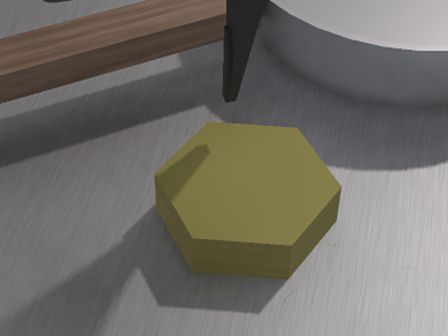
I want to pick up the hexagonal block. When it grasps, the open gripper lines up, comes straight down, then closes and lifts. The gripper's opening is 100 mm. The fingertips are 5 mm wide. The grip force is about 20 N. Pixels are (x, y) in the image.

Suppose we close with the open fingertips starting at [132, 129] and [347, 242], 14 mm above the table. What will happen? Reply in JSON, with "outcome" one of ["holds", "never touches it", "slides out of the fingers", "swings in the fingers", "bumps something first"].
{"outcome": "holds"}
